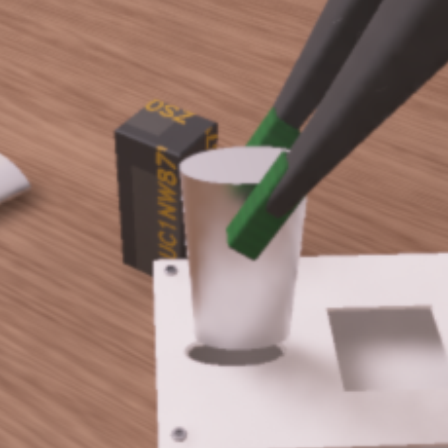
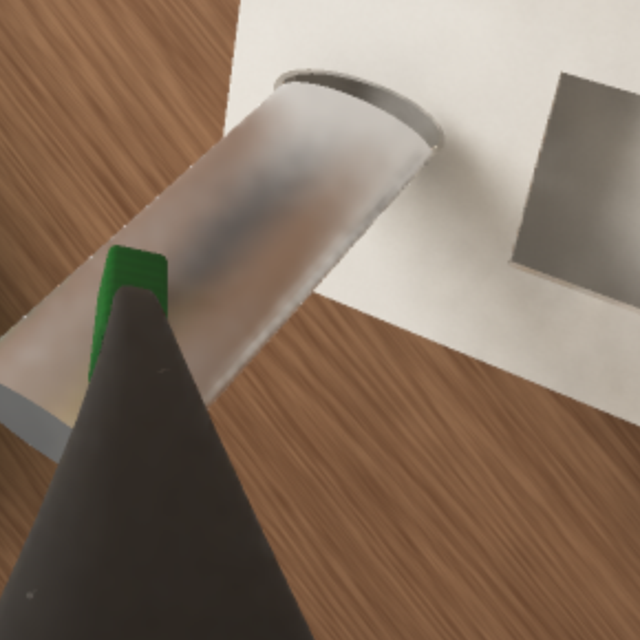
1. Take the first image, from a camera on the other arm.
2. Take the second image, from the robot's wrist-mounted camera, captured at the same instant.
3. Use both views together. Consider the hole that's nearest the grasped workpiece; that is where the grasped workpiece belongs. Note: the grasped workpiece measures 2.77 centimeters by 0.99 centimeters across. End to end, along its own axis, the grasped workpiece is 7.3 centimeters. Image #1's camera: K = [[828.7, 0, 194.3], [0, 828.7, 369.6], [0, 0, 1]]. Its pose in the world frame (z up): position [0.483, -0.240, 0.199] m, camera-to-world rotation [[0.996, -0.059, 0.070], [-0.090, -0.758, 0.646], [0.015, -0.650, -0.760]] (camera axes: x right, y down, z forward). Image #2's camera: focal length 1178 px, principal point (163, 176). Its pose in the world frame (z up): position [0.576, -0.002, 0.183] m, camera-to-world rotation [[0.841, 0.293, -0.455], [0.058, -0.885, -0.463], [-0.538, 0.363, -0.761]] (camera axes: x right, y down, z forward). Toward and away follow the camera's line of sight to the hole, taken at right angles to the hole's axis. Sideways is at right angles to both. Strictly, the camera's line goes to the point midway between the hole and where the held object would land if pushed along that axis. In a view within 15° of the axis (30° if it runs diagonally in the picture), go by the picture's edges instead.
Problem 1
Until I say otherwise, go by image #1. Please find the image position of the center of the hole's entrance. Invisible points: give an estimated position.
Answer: (235, 350)
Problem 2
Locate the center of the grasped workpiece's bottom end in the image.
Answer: (242, 334)
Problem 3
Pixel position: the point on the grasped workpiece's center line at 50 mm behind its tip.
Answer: (244, 231)
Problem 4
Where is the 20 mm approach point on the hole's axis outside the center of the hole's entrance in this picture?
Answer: (239, 302)
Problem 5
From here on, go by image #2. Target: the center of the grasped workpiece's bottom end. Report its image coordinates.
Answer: (352, 122)
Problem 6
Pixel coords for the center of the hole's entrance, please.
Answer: (355, 114)
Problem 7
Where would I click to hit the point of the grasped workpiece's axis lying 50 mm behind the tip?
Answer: (160, 314)
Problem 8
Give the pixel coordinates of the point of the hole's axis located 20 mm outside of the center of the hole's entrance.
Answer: (300, 157)
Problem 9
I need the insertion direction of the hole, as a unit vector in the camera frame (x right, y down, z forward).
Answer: [0.54, -0.36, 0.76]
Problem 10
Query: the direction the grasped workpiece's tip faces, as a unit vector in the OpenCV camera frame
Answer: [0.60, -0.53, 0.59]
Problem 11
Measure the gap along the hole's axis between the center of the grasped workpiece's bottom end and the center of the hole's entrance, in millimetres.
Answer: 5.7 mm
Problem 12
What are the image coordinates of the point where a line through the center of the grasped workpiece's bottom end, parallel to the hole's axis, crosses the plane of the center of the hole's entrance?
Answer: (366, 110)
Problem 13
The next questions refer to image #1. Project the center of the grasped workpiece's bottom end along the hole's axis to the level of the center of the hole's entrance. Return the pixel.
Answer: (241, 347)
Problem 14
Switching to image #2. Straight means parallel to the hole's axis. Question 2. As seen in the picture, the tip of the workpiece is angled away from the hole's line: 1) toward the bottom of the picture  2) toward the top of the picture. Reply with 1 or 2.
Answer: 2
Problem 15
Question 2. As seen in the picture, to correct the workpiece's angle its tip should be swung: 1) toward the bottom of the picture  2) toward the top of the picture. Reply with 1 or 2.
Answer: 1
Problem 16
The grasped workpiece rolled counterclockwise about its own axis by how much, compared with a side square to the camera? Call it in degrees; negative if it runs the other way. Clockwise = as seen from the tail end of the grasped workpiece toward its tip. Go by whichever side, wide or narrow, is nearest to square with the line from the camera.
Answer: 29
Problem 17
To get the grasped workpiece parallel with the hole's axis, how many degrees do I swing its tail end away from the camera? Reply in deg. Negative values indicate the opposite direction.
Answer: -13
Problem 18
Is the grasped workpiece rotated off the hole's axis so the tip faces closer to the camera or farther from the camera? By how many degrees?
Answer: Closer, 13°
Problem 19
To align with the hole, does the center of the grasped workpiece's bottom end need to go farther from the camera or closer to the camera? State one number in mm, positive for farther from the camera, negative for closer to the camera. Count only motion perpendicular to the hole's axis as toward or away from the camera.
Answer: 2.0
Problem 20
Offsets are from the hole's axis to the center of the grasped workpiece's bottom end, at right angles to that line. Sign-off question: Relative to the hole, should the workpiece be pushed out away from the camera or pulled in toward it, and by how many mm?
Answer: Out away from the camera, 2.0 mm
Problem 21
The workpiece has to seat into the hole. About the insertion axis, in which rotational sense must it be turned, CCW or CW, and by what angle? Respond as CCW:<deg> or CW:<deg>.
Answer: CCW:3
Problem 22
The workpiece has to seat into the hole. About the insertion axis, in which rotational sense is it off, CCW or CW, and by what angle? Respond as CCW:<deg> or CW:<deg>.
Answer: CW:3
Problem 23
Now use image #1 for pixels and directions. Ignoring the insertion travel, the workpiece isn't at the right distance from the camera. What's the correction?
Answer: Bring it closer to the camera.
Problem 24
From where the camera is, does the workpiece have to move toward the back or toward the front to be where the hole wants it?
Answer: front
